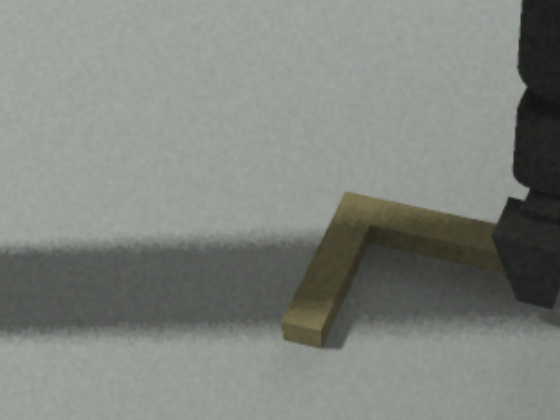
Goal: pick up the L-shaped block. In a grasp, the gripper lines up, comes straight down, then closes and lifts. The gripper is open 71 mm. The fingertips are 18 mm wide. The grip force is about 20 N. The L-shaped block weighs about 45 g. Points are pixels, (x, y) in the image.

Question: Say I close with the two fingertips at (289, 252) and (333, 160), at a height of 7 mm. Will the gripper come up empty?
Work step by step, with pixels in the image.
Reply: Way in: clear.
Between the pads: nothing. They close 6 mm to the side of it.
Answer: Yes
